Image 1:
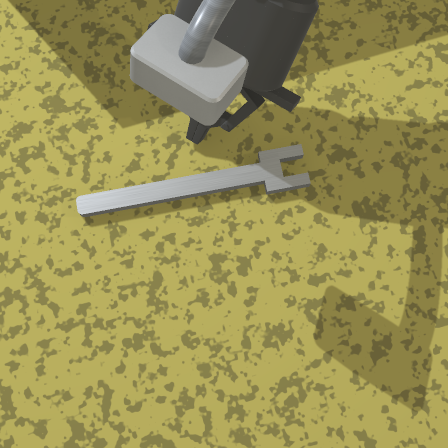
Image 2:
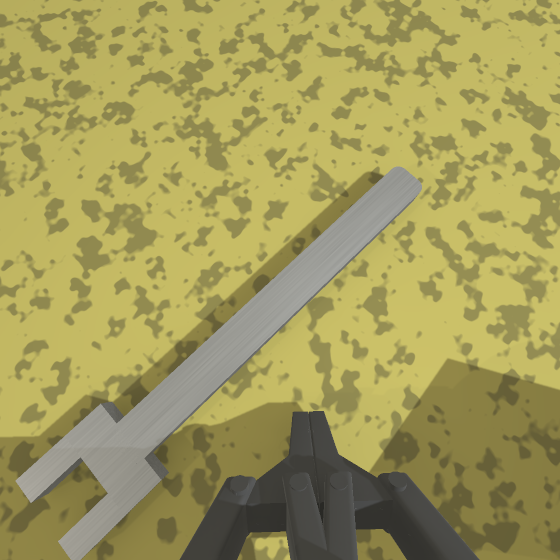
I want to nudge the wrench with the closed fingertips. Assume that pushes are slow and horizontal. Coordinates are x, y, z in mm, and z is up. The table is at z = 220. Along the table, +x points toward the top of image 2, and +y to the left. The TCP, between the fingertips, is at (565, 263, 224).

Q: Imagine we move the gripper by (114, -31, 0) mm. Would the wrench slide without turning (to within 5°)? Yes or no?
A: No
